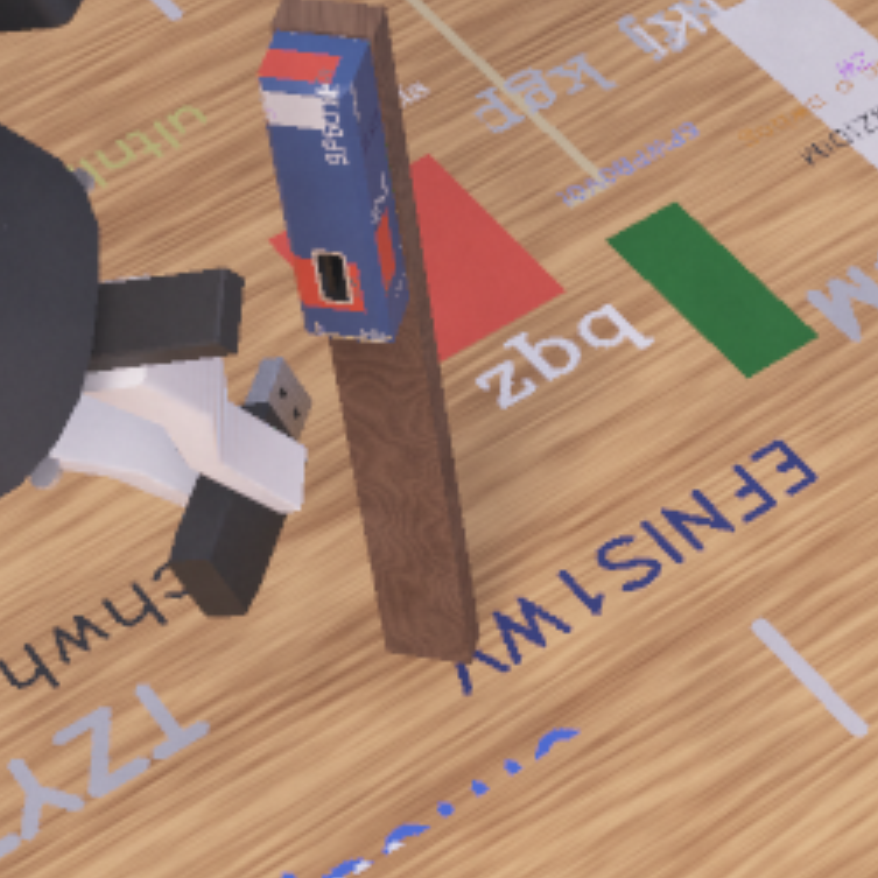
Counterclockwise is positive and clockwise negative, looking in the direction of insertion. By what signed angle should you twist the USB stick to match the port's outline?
-20°
